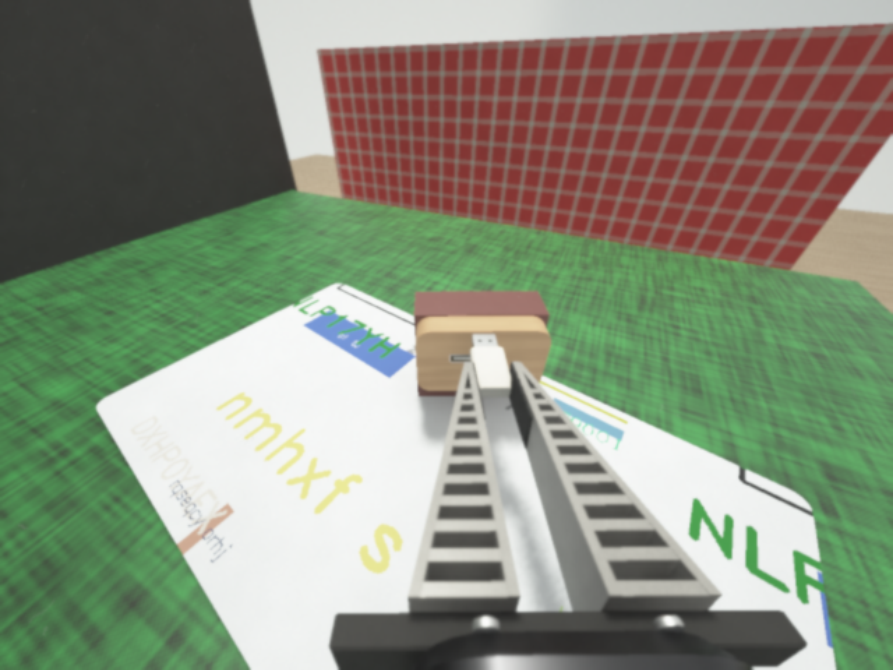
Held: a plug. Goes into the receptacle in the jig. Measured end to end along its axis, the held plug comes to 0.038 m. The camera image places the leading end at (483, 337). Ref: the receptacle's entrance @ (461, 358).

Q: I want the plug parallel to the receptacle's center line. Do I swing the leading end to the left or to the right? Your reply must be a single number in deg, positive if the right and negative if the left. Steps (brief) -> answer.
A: Leading end at (483, 337)
30 mm back along its center line: (491, 378)
If it were straight, that would be at (491, 378)
The difference has a component of 0.3 px to the right
At about 2.22 px/mm, that's 0.3 / 2.22 = 0.1 mm
Its tail end leans asin(0.1 / 30) = 0° that way
So: 0
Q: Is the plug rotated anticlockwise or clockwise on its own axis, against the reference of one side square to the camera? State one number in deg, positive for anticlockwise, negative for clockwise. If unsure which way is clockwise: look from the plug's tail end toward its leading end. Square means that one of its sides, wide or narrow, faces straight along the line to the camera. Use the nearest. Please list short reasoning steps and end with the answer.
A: Across its leading end, its midline runs from (471, 337) to (494, 337)
Square to the camera, that would run from (471, 339) to (494, 334)
So it's rolled about 14° clockwise
So: -14
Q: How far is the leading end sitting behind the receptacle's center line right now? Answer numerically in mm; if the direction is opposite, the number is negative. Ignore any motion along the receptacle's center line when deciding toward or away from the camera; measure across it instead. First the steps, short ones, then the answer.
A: Leading end at (483, 337), receptacle at (461, 358)
Gap along the axis ≈ 0.2 mm
Pushed straight in, it lands at (483, 337)
Its miss has a component of 17.9 px toward the viewer
Scale that way ≈ 1.39 px/mm
Offset = 17.9 / 1.39 = 12.9 mm
So: -12.9
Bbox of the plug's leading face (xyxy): [471, 333, 494, 340]
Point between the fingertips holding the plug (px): (490, 376)
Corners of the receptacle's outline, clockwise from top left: (450, 354), (473, 354), (472, 361), (450, 361)
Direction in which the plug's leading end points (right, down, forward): [-0.01, -0.61, 0.79]
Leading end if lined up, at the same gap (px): (461, 358)
